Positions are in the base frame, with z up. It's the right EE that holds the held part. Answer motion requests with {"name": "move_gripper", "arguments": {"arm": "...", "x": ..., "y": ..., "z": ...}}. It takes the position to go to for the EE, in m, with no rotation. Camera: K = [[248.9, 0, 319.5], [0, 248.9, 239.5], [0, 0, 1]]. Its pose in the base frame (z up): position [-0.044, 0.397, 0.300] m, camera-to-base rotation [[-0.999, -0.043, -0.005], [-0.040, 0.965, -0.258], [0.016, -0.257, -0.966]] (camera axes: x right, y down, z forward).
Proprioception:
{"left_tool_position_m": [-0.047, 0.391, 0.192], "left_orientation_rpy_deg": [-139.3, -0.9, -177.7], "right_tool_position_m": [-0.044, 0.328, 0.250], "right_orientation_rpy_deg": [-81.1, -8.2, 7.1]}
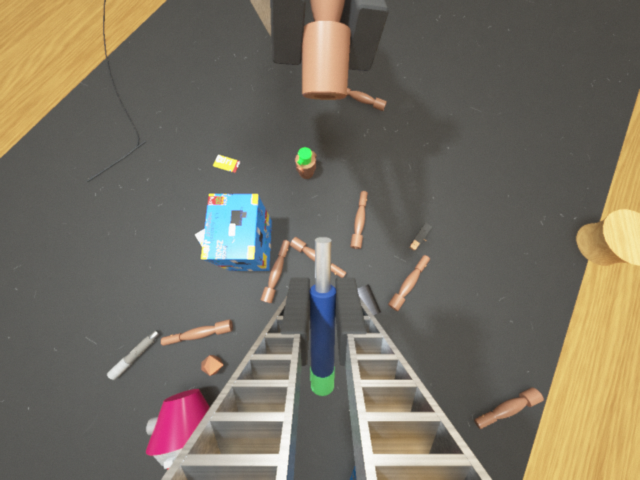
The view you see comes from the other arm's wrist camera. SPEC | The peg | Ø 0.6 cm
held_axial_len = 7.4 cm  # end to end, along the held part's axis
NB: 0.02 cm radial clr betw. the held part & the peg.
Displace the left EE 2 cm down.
{"name": "move_gripper", "arguments": {"arm": "left", "x": -0.047, "y": 0.391, "z": 0.172}}
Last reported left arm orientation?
[-139.3, -0.9, -177.7]
